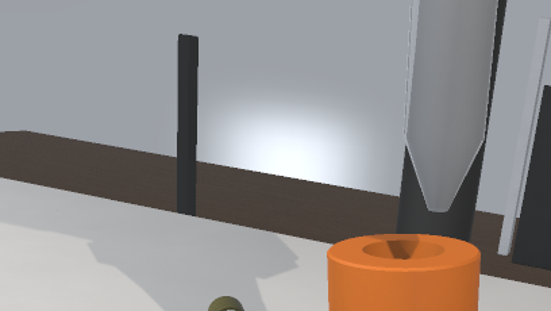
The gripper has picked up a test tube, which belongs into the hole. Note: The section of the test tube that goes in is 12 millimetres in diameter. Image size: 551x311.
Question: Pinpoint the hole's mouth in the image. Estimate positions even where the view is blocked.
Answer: (403, 249)
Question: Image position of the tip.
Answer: (437, 210)
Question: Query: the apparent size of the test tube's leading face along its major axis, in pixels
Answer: 19 px
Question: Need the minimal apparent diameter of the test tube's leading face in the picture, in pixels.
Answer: 4 px
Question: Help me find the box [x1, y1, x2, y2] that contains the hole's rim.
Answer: [362, 240, 445, 259]
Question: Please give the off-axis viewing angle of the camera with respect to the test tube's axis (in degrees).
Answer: 79 degrees
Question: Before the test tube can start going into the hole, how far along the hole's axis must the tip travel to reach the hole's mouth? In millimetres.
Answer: 7.0 mm
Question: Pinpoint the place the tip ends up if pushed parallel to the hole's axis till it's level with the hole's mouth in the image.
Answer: (436, 254)
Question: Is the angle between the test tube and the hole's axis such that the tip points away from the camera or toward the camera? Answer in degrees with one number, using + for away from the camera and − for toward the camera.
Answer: 1
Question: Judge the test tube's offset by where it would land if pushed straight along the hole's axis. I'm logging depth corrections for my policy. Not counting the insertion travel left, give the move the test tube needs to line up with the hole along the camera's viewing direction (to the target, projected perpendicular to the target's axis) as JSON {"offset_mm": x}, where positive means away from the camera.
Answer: {"offset_mm": 3.6}
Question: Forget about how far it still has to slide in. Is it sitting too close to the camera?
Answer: Yes
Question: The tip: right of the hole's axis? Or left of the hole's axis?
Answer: Right
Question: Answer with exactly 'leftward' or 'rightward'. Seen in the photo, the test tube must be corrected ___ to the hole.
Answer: leftward
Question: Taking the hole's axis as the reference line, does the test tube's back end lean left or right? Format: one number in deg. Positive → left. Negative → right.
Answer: -3
